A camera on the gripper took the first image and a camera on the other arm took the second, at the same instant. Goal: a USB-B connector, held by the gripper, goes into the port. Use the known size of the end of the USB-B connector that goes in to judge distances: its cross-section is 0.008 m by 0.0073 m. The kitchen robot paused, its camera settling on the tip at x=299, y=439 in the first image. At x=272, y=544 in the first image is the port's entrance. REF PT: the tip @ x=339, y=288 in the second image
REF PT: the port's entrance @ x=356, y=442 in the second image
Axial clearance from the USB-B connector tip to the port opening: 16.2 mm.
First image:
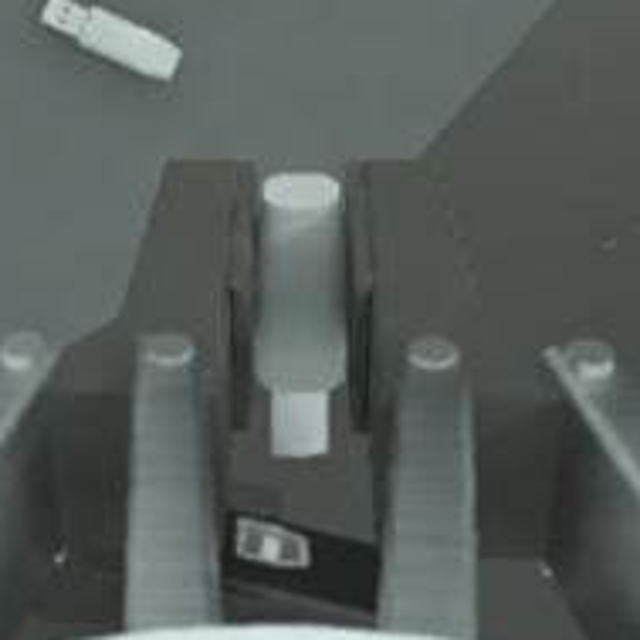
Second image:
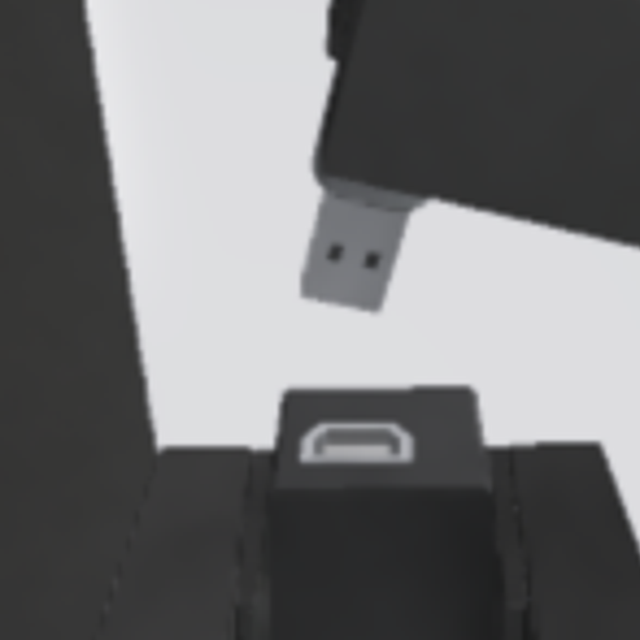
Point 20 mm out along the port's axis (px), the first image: x=306, y=419
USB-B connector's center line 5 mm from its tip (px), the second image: x=352, y=244
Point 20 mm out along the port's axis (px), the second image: x=354, y=249
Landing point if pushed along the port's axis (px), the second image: x=342, y=442
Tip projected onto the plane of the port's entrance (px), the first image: x=272, y=539
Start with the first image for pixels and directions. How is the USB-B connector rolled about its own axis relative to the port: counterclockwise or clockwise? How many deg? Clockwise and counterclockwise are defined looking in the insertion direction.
1.9° counterclockwise
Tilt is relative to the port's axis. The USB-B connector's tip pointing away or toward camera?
away
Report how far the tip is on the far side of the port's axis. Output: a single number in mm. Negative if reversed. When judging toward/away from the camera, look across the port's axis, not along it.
1.4
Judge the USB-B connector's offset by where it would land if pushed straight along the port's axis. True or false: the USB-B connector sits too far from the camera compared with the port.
True
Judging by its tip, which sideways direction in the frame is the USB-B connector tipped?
Right
